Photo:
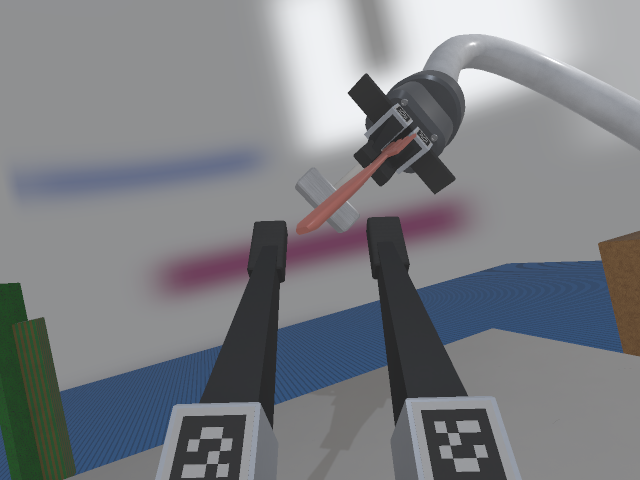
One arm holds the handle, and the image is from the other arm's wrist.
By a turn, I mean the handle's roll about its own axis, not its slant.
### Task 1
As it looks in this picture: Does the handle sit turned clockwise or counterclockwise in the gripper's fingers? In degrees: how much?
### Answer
19° clockwise
